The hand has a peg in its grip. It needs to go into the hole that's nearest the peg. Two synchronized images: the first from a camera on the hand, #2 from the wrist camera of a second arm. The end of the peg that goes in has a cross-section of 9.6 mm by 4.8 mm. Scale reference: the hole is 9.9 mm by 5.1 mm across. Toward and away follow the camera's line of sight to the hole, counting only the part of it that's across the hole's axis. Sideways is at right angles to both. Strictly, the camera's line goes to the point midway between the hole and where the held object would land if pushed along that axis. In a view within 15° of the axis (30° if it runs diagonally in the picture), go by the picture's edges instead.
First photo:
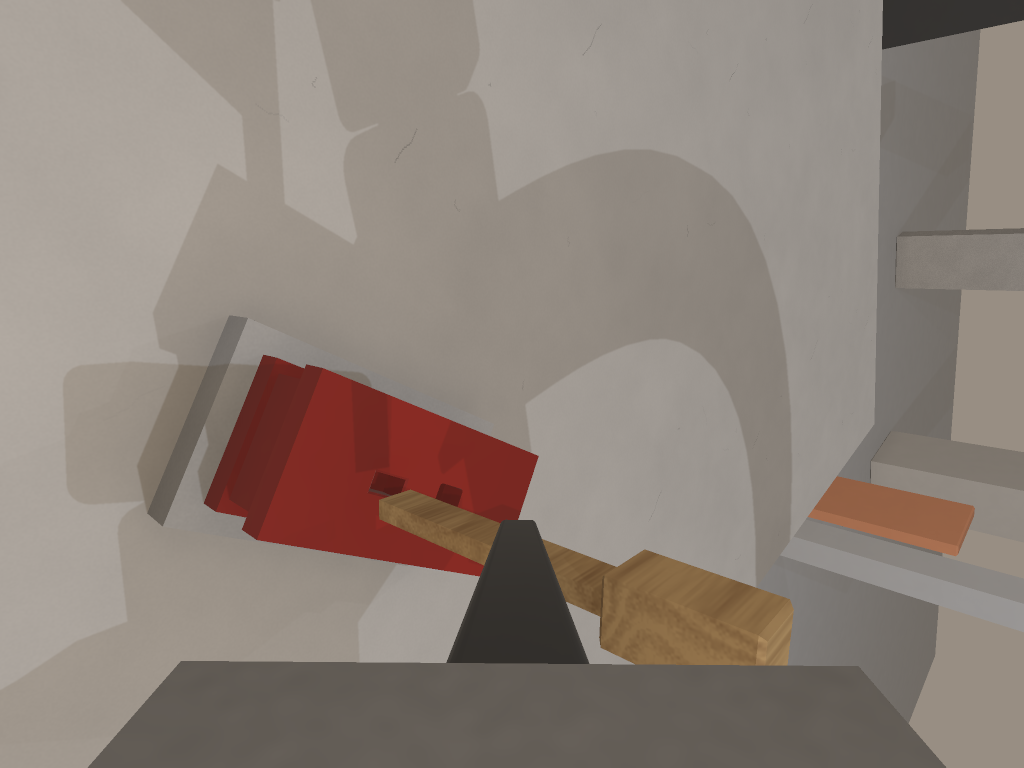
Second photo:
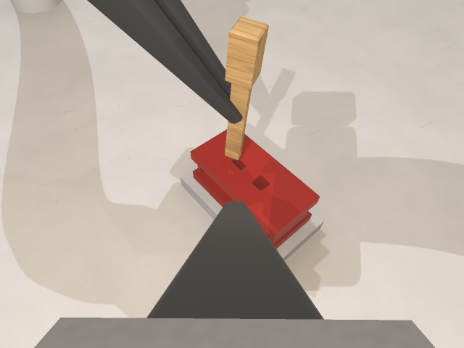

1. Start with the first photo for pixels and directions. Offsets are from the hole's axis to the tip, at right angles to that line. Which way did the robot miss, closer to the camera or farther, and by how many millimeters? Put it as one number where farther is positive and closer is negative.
-2.5 mm

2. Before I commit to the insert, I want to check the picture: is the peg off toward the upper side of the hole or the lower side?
It's off toward the lower side in the picture.

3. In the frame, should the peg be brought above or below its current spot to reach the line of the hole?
Above

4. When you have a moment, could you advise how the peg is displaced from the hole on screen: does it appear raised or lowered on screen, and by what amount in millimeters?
Lowered, 3.4 mm

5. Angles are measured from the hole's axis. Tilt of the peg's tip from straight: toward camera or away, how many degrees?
Toward, 4°

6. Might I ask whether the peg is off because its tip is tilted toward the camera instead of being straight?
Yes

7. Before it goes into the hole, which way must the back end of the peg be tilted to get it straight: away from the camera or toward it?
The back end must be tilted 4° toward the camera.

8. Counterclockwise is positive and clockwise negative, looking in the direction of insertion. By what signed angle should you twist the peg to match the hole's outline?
-26°
